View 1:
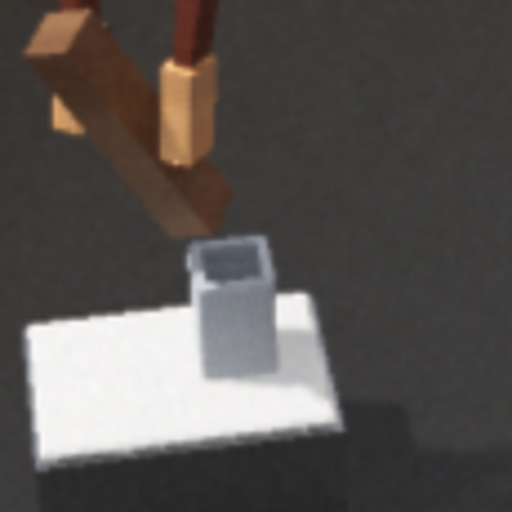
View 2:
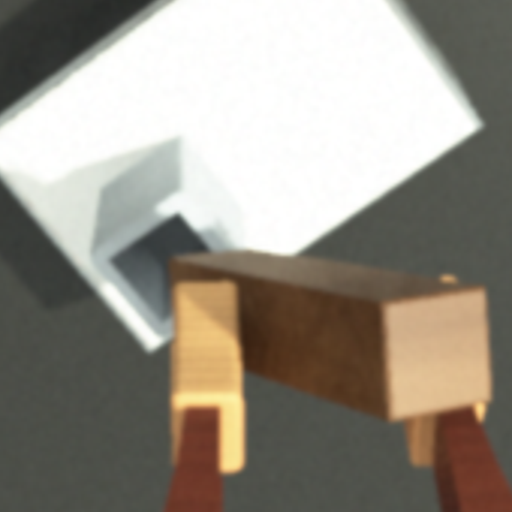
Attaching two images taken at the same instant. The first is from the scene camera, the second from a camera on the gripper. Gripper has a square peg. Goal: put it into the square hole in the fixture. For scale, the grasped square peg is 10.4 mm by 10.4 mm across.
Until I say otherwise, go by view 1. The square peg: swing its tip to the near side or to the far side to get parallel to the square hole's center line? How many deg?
Near side, 5 degrees
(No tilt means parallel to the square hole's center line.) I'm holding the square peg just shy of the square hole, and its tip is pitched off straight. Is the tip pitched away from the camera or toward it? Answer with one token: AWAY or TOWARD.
AWAY
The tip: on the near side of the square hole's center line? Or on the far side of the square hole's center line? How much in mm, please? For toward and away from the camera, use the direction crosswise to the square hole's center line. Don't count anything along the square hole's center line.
Far side, 2 mm
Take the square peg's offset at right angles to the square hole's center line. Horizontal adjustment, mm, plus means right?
5 mm
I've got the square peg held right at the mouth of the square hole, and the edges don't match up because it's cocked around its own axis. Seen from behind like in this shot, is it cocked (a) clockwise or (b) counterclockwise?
a
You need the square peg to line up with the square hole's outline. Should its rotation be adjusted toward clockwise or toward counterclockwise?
It should be adjusted toward counterclockwise.
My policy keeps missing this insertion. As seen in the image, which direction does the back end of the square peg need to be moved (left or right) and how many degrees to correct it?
Right, 28 degrees
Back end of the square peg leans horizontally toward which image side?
Left
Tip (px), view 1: [203, 216]
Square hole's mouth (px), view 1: [231, 262]
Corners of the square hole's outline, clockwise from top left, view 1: [199, 248], [256, 241], [264, 277], [205, 284]
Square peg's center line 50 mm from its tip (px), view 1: [61, 38]
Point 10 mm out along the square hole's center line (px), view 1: [229, 220]
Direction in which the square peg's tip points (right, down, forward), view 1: [0.48, 0.71, 0.52]
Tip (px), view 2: [212, 296]
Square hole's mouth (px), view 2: [170, 267]
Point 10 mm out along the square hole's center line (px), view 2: [169, 303]
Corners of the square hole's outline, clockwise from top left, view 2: [107, 259], [178, 209], [232, 275], [161, 323]
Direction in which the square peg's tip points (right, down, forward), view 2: [-0.41, -0.01, 0.91]
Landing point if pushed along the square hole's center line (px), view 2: [211, 261]
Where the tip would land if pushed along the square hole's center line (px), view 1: [206, 258]
